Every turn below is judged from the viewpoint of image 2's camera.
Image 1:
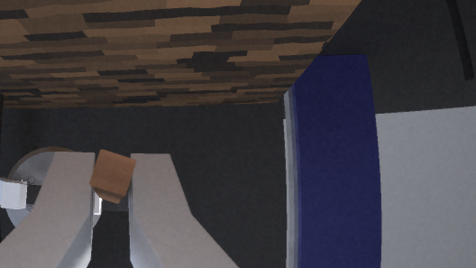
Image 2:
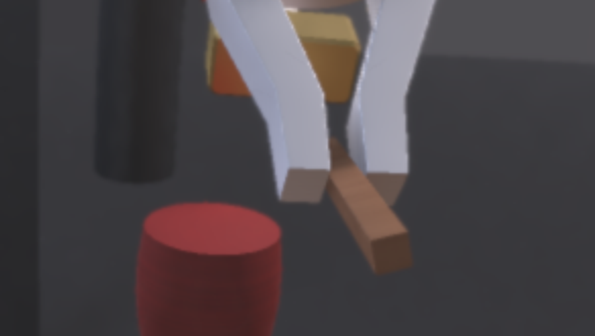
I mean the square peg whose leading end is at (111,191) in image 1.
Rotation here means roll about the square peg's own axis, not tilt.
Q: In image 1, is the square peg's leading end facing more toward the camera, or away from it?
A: away
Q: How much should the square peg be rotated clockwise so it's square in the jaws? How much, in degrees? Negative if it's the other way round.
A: 17
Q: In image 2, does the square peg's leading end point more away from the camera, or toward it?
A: toward
